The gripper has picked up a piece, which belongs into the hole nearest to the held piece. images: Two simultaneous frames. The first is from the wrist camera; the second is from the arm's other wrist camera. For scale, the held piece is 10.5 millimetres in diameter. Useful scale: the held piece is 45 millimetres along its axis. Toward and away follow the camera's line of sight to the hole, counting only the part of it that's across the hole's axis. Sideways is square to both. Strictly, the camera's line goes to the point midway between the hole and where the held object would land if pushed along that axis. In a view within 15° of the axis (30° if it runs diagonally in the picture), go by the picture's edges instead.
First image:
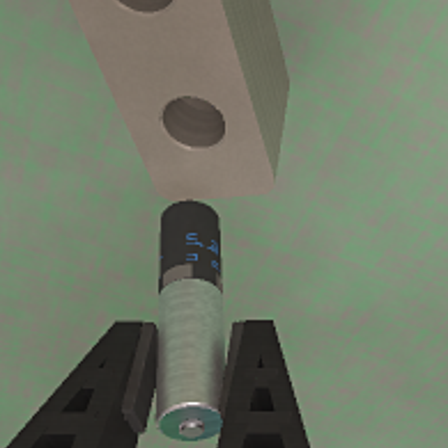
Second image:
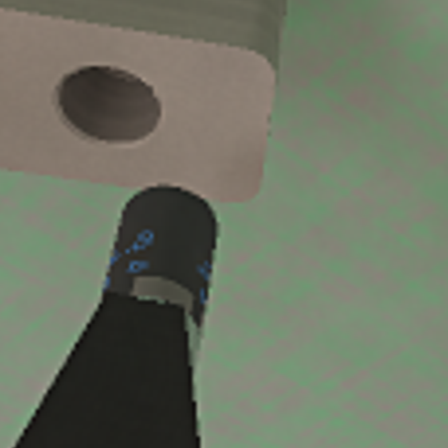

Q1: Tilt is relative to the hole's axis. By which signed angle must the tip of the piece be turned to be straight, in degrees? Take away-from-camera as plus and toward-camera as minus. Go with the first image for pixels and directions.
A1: -4°

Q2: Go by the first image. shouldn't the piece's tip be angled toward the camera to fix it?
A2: yes

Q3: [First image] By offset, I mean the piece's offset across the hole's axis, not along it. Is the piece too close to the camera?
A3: No.

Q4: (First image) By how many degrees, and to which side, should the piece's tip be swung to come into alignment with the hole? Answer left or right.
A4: 9 degrees, right

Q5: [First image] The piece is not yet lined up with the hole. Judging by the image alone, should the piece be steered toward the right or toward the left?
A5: Toward the left

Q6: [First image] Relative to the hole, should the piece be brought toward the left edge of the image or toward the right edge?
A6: It should be brought toward the left edge.

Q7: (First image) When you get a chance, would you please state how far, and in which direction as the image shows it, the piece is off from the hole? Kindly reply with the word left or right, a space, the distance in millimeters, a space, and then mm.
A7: right 3.6 mm
